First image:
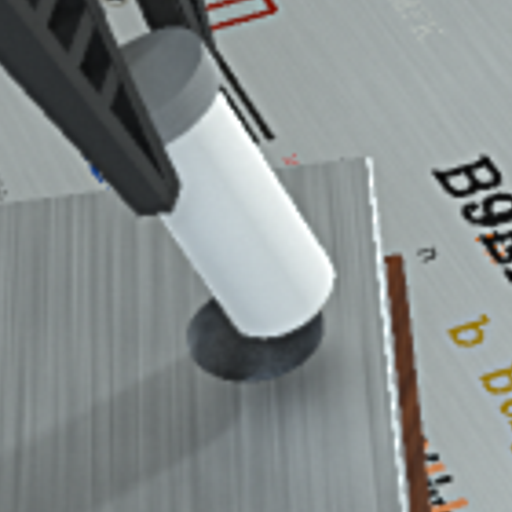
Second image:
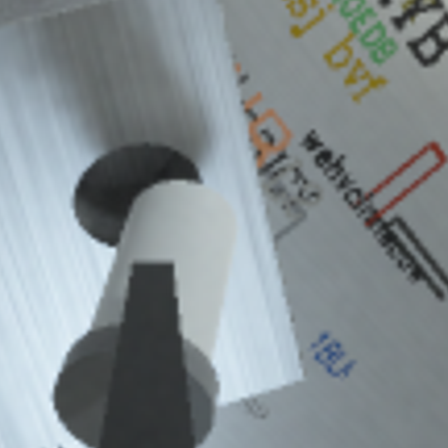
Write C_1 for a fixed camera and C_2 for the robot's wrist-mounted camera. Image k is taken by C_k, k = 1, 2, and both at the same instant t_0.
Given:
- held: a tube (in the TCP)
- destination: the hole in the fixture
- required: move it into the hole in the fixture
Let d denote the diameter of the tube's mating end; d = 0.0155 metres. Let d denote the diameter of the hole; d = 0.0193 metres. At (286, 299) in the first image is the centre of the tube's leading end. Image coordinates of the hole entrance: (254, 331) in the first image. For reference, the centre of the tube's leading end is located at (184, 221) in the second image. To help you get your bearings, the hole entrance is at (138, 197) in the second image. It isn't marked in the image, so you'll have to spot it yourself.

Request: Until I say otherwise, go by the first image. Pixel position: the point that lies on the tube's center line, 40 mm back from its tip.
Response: (144, 86)
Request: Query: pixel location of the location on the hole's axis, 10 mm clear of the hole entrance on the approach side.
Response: (245, 280)
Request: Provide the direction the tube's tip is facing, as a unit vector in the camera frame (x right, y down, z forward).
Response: [0.47, 0.66, 0.59]
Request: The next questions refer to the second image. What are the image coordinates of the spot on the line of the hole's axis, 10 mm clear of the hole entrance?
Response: (151, 234)
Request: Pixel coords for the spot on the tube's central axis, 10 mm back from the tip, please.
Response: (173, 260)
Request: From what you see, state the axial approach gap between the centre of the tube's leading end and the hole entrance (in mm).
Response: 6.9 mm
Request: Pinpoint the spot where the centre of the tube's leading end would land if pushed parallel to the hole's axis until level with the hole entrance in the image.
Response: (174, 196)
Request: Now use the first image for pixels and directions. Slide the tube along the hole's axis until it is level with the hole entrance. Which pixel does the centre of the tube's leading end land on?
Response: (292, 334)
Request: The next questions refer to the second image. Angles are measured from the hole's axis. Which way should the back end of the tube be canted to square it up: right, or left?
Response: It should be canted right.
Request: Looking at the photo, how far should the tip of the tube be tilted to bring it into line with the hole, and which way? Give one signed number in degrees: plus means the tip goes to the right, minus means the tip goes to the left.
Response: -19°
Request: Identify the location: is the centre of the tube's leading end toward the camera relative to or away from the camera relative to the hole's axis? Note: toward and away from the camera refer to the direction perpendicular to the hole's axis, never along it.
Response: away
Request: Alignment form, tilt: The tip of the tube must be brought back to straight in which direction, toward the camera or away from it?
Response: The tip must be brought back 6° toward the camera.
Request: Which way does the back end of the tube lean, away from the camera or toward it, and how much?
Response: Toward the camera, 6 degrees.
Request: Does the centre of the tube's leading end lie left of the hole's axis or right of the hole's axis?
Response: right
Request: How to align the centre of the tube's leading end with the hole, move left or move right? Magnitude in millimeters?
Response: left, 5.0 mm
